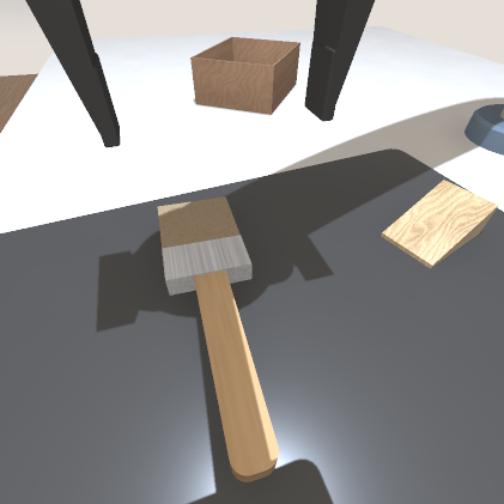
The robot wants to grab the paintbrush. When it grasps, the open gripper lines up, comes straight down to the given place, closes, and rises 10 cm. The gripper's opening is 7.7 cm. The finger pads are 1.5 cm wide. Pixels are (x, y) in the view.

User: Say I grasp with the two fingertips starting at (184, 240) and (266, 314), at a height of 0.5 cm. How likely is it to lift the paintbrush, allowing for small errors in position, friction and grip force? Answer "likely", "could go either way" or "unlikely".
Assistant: unlikely
